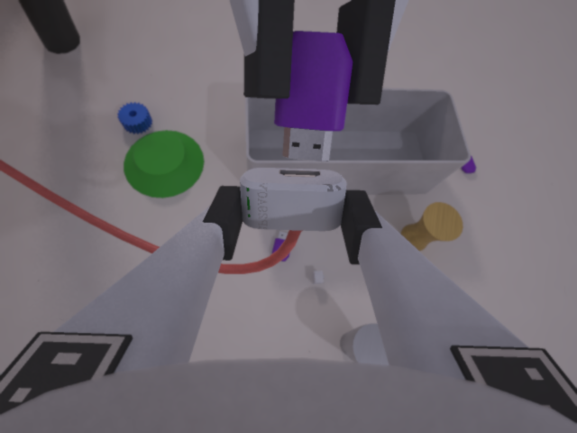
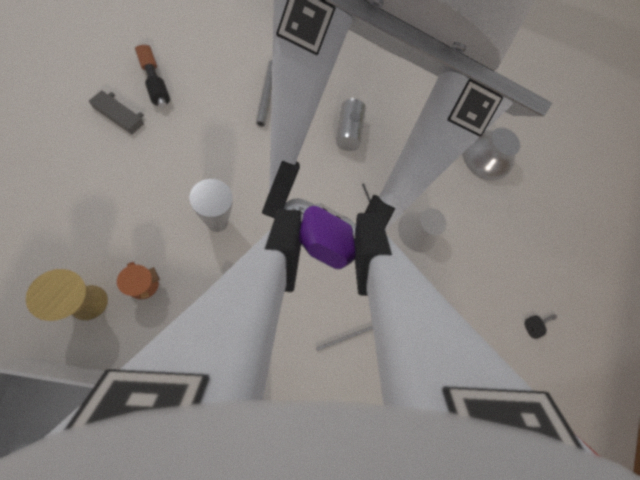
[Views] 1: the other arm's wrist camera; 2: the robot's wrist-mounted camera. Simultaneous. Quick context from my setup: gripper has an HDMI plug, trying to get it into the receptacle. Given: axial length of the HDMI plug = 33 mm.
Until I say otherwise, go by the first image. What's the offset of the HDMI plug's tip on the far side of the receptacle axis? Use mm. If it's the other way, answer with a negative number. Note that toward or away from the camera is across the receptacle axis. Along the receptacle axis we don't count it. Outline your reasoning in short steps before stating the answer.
The first image: tip at [305, 158], receptacle at [300, 173]
The second image: tip at [328, 213], receptacle at [314, 237]
Let g be the gap along the axis, d the offset away from the first image's camera, and s the offset to the right in the first image
s ≈ 1.6 mm
In the first image it looks 4.5 mm out along the axis: 0.92 g + 0.4 d = 4.5
In the second image it looks -8.7 mm out along the axis: 0.34 g + 0.78 d - 0.52 s = -8.7
Solving: g = 11.4 mm, d = -15.1 mm
Final answer: -15.1
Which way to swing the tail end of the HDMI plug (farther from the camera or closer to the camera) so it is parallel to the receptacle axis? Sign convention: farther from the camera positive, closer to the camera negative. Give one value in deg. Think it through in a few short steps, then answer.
If it were straight, the HDMI plug would be seen about 69° from end-on
It's seen about 79° from end-on
Its tail end leans 79 - 69 = 10° farther from the camera, so its tip points closer to the camera
Final answer: -10
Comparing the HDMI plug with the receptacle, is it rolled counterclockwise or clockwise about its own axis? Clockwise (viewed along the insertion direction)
clockwise
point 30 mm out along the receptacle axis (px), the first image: [304, 84]
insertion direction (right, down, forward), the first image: [-0.03, 0.85, 0.53]
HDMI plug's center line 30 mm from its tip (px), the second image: [327, 252]
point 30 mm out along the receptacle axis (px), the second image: [318, 266]
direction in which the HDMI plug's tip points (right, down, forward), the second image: [0.04, -0.48, 0.88]
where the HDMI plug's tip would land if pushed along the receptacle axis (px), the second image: [326, 205]
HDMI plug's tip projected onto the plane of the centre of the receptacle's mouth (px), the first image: [303, 193]
